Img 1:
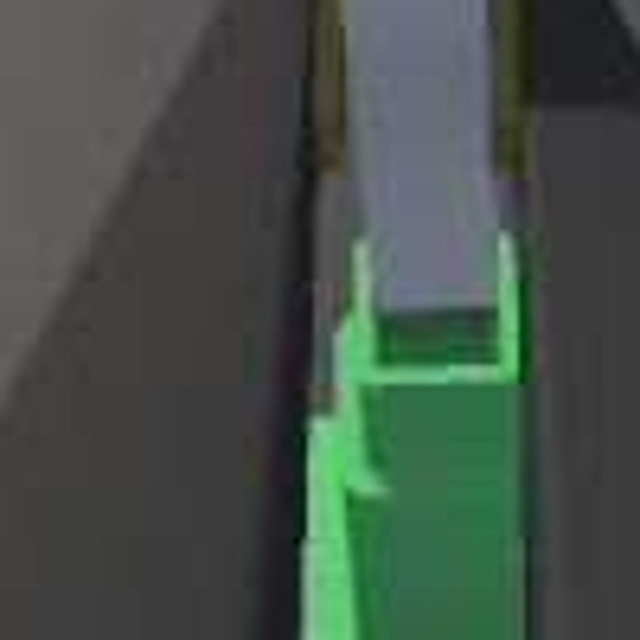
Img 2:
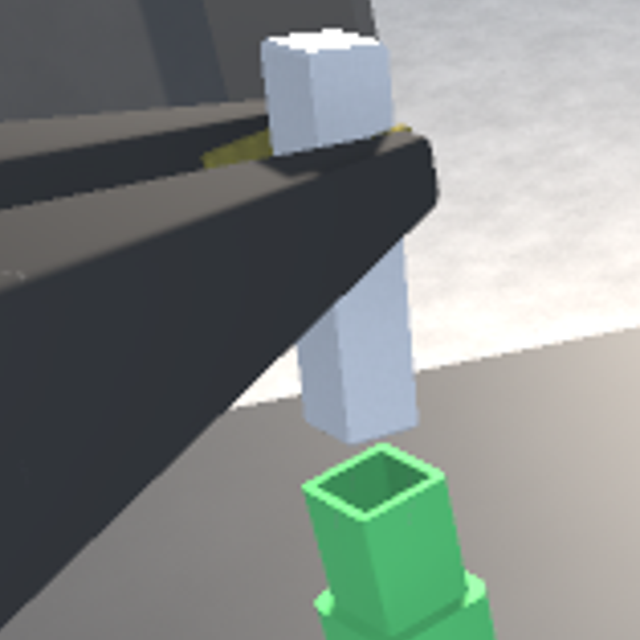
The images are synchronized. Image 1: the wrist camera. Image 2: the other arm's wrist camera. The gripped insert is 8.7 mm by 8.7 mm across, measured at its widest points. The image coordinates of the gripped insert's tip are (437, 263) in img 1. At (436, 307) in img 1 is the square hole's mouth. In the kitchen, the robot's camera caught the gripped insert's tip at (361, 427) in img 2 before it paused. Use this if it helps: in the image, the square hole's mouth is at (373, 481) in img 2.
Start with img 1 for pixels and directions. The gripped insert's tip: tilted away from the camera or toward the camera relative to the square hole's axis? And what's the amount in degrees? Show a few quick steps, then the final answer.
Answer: Tip at (437, 263)
20 mm back along its center line: (423, 64)
If it were straight, that would be at (436, 107)
The difference has a component of 45.1 px away from the camera
At about 13.06 px/mm, that's 45.1 / 13.06 = 3.5 mm
Its upper end leans asin(3.5 / 20) = 10° that way, so its tip points toward the camera
=> toward, 10°
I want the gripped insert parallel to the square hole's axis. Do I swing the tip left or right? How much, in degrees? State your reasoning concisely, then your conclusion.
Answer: Tip at (437, 263)
20 mm back along its center line: (423, 64)
If it were straight, that would be at (436, 107)
The difference has a component of 12.9 px left
At about 15.66 px/mm, that's 12.9 / 15.66 = 0.8 mm
Its upper end leans asin(0.8 / 20) = 2° that way, so its tip points right
=> left, 2°
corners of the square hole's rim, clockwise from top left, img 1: (371, 254), (495, 248), (504, 363), (374, 369)
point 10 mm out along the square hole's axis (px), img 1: (435, 239)
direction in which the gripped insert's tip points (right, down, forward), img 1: [0.04, 0.76, 0.64]
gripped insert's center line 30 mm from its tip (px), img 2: (331, 120)
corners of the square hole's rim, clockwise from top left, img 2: (314, 485), (381, 450), (432, 476), (365, 513)
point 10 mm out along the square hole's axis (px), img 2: (353, 396)
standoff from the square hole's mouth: 6.4 mm
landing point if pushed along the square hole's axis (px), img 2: (374, 481)
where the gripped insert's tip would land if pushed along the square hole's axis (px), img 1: (437, 306)
